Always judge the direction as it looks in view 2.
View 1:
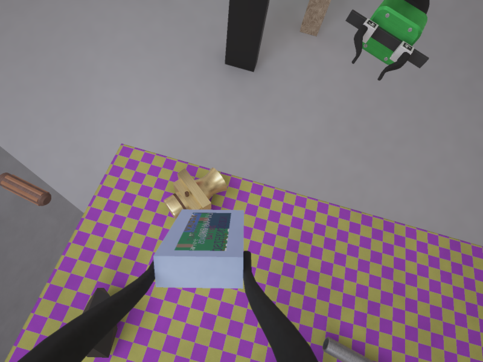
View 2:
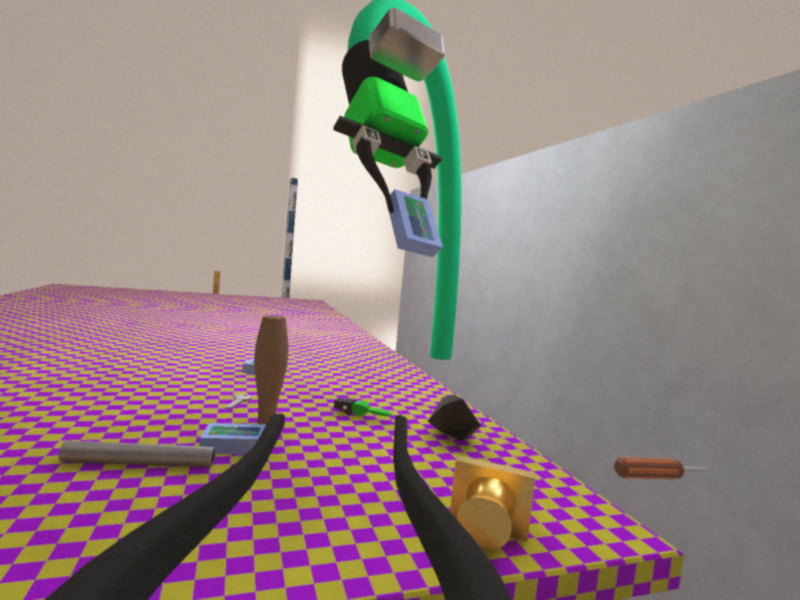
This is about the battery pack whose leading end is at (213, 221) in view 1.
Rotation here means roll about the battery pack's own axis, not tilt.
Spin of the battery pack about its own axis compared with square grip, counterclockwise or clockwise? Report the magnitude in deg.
0°
